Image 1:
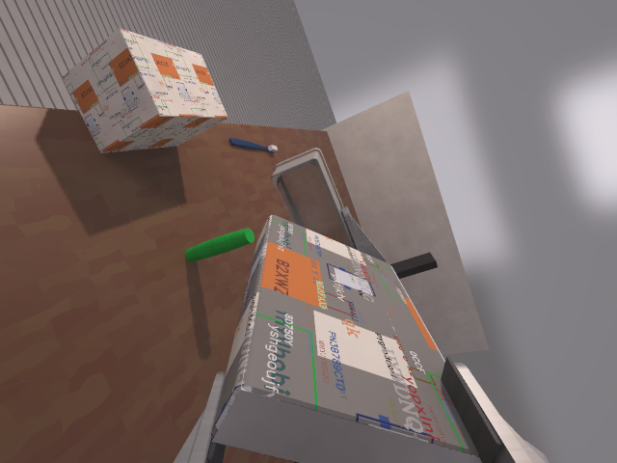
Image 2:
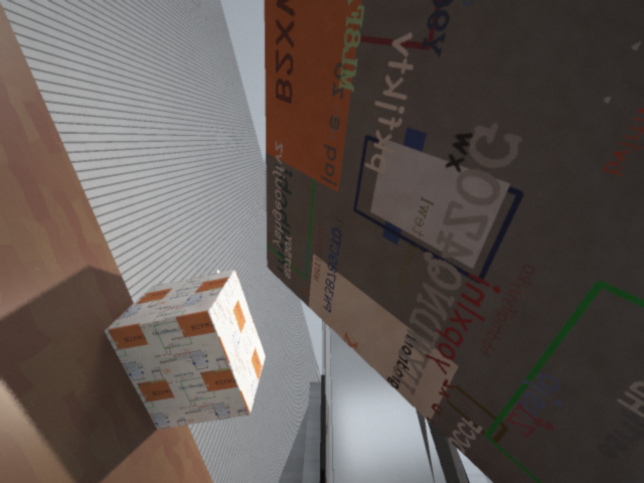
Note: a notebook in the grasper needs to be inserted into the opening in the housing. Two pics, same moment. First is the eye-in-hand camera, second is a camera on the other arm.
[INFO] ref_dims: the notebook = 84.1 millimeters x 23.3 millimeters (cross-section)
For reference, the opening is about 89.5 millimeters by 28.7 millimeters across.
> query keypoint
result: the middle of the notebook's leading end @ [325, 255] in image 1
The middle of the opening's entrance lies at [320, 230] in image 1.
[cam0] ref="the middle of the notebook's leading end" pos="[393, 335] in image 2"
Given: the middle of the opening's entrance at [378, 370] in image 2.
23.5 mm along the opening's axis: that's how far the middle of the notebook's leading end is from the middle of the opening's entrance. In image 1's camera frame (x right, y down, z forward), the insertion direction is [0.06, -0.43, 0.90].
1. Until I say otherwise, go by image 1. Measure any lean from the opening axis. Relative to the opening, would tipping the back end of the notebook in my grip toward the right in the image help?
No
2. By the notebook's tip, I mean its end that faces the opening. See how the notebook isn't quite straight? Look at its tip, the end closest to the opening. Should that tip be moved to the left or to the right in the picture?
Right
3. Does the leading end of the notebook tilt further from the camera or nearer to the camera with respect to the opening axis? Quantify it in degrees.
Further, 1 degree
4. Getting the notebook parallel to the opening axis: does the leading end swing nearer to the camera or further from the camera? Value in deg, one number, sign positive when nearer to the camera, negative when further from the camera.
+1
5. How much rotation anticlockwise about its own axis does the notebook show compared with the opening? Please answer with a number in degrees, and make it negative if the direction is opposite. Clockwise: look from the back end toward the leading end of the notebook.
+41
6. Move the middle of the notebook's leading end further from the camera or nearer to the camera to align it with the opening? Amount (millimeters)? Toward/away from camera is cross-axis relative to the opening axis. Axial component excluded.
Nearer, 6.0 mm
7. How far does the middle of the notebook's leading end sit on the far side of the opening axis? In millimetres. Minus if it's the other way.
+6.0
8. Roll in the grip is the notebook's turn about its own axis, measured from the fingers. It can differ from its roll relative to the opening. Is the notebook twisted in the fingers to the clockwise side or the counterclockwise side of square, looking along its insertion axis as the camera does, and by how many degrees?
the clockwise side, 26 degrees
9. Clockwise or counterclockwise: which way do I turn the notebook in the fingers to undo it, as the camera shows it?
counterclockwise
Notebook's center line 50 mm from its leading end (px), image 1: [336, 306]
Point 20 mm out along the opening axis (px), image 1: [319, 243]
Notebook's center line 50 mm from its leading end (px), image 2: [458, 129]
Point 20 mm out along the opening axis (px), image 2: [383, 324]
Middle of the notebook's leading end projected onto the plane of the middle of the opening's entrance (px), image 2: [385, 392]
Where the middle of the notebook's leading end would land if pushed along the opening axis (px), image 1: [326, 238]
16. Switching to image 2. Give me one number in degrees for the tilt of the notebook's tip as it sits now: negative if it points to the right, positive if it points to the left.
+6°
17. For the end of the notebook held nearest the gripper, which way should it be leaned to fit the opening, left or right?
left
